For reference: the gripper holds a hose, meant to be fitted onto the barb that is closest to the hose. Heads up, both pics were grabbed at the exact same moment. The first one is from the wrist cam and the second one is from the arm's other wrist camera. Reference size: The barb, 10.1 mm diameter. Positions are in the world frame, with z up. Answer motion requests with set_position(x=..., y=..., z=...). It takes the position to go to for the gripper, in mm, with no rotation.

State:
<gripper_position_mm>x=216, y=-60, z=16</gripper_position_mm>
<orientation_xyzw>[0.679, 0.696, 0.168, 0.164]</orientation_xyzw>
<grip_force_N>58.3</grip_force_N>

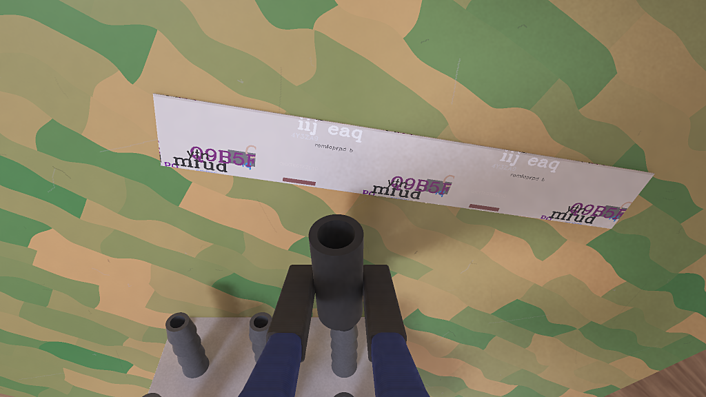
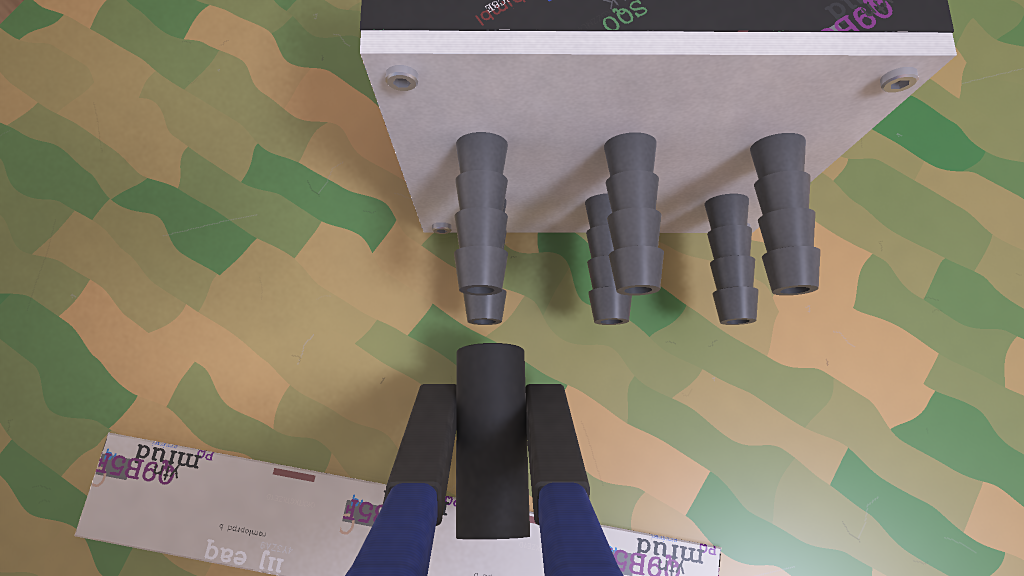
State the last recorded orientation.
[0.679, 0.696, 0.168, 0.164]
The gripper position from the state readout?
x=216, y=-60, z=16
